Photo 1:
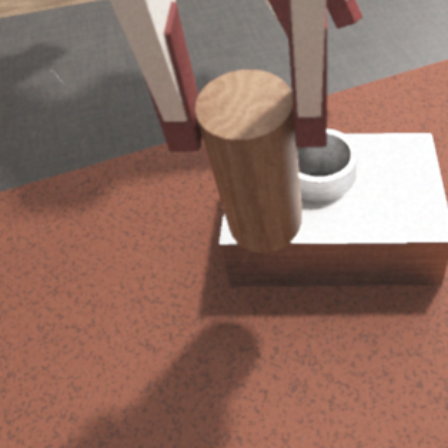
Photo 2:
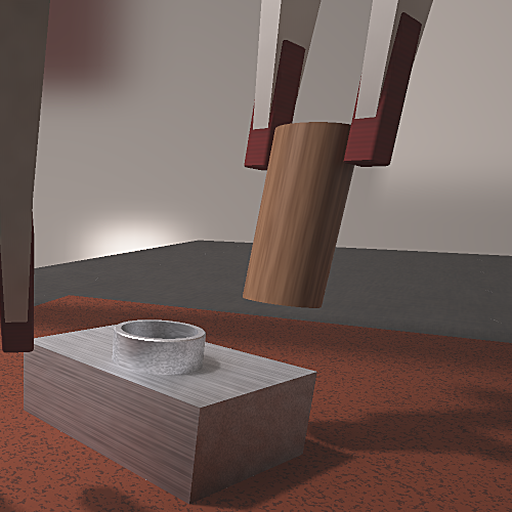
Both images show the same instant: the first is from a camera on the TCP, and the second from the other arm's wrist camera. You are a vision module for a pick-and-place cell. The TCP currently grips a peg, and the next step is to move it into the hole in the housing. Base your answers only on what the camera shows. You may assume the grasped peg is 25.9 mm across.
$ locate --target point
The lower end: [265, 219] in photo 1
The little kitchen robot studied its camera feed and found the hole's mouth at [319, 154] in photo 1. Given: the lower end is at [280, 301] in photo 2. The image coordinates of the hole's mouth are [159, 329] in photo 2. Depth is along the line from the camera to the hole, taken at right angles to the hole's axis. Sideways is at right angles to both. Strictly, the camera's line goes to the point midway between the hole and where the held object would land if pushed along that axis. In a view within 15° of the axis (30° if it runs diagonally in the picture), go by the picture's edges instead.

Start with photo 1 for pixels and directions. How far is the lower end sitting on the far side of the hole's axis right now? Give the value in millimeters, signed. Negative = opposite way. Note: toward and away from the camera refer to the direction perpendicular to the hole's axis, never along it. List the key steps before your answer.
Photo 1: lower end at [265, 219], hole at [319, 154]
Photo 2: lower end at [280, 301], hole at [159, 329]
Let g be the gap along the axis, d the offset away from photo 1's camera, and s the offset to the right in photo 1
s ≈ -21.9 mm
In photo 1 it looks -22.4 mm out along the axis: 0.71 g + 0.7 d + 0.05 s = -22.4
In photo 2 it looks 12.4 mm out along the axis: 0.97 g - 0.18 d + 0.14 s = 12.4
Solving: g = 8.7 mm, d = -39.2 mm
Final answer: -39.2
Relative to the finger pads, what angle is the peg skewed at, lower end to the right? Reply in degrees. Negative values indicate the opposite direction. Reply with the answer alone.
1
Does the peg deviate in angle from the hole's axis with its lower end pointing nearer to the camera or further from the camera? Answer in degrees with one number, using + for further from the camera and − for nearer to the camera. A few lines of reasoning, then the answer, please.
Lower end at [265, 219]
50 mm back along its center line: [247, 120]
If it were straight, that would be at [250, 108]
The difference has a component of 11.5 px nearer to the camera
At about 2.34 px/mm, that's 11.5 / 2.34 = 4.9 mm
Its top leans asin(4.9 / 50) = 6° that way, so its lower end points further from the camera
Final answer: 6
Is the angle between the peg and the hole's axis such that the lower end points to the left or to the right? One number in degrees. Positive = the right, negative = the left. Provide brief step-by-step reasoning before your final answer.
Lower end at [265, 219]
50 mm back along its center line: [247, 120]
If it were straight, that would be at [250, 108]
The difference has a component of 3.0 px to the left
At about 3.6 px/mm, that's 3.0 / 3.6 = 0.8 mm
Its top leans asin(0.8 / 50) = 1° that way, so its lower end points to the right
Final answer: 1
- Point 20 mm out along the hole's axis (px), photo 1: [319, 116]
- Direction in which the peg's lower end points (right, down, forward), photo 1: [0.03, 0.62, 0.78]
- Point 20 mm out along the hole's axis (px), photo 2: [163, 271]
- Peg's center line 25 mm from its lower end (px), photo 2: [296, 229]
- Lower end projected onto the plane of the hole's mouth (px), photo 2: [277, 325]
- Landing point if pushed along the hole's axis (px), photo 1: [267, 234]
